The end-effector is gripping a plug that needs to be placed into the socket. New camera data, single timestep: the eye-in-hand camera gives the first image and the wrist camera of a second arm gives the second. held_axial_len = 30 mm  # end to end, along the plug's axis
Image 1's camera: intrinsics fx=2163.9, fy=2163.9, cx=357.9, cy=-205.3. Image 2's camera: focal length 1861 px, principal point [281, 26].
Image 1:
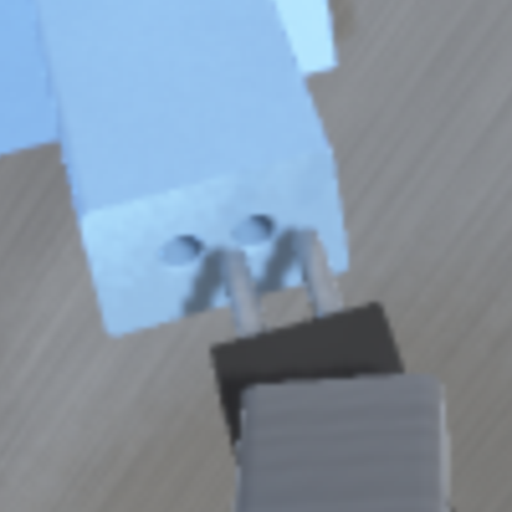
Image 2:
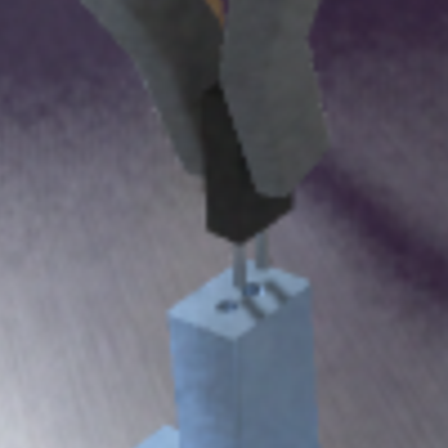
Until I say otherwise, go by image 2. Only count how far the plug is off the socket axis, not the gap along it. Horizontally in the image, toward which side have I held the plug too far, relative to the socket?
The right.

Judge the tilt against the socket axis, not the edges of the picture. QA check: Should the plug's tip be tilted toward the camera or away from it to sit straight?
The tip should be tilted 3° toward the camera.

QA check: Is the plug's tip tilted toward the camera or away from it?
The tip is tilted 3° away from the camera.

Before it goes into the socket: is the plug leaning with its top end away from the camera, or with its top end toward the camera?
toward

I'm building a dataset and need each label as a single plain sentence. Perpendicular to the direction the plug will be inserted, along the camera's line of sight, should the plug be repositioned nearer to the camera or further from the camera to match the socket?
It should be repositioned nearer to the camera.

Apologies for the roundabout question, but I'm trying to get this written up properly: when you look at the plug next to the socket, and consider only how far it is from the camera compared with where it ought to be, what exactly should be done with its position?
Move it closer to the camera

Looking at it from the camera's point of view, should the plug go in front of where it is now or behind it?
front
